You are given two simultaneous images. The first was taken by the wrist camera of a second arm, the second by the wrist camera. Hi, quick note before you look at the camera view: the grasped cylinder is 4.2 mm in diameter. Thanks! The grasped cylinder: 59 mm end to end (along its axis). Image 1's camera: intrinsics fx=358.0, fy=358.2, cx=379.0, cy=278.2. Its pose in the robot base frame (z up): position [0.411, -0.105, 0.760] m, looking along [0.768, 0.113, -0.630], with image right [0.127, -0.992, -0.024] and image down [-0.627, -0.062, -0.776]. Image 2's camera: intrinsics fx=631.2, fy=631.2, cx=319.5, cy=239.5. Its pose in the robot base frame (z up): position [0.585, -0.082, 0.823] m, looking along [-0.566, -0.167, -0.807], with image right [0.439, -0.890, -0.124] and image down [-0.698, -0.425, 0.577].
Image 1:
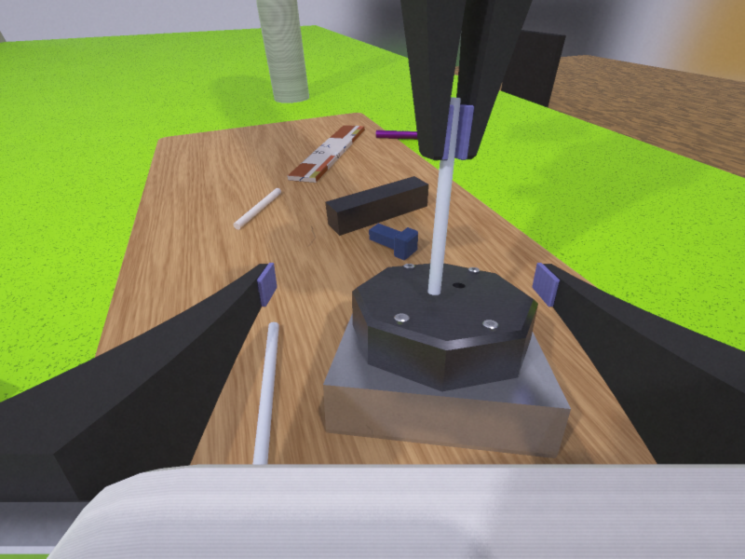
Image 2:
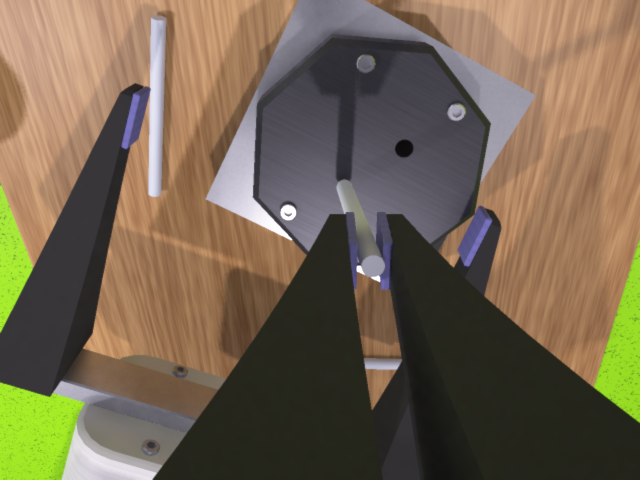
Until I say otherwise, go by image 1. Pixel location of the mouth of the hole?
[458, 285]
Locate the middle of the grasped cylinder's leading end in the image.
[434, 292]
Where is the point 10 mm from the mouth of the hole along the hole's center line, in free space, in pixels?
[461, 260]
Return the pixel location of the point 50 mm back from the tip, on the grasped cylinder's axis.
[449, 131]
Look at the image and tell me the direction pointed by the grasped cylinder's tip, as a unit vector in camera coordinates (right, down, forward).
[-0.04, 0.94, 0.34]
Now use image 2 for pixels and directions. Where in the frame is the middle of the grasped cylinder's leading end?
[344, 187]
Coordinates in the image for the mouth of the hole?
[404, 148]
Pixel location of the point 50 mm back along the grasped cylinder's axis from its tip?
[367, 250]
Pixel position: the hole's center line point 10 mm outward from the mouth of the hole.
[409, 157]
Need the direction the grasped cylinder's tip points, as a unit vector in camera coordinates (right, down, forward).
[-0.05, -0.32, 0.95]
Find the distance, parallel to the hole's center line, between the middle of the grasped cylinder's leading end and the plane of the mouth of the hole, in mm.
4 mm
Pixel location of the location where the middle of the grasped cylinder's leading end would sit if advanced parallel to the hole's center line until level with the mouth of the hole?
[343, 183]
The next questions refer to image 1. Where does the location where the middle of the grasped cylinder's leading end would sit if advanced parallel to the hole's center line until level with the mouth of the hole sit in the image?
[433, 302]
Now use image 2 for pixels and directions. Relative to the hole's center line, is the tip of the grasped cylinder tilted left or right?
left
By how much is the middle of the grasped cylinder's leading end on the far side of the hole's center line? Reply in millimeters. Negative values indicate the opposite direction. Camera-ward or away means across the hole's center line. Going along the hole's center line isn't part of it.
4
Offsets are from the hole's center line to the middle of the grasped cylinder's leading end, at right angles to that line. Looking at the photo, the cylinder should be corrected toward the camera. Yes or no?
Yes
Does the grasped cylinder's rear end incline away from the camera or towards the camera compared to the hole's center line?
towards
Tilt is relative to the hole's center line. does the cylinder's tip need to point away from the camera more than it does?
no
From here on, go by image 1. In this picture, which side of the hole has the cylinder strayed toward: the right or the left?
It has strayed toward the left.
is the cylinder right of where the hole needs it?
no
